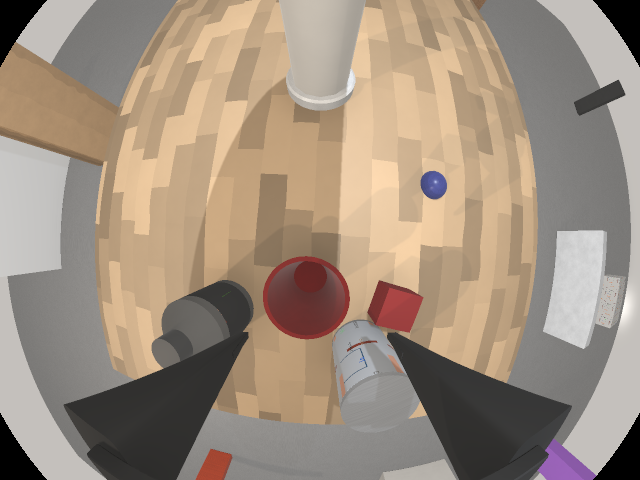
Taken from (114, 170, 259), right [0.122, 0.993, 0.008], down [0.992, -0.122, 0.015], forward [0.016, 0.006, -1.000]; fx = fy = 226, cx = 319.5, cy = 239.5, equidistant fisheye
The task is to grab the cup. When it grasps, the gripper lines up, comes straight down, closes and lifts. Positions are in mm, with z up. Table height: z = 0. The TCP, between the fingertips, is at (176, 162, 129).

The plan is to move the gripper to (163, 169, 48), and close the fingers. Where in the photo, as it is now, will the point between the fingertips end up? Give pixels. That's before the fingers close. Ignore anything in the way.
(324, 287)

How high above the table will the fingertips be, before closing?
48 mm

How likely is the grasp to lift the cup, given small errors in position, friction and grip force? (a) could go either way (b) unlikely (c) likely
a

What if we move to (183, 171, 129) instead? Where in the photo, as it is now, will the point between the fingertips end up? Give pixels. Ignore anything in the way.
(334, 346)

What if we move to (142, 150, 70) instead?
(299, 272)

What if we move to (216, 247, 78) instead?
(414, 337)

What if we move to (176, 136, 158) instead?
(267, 364)
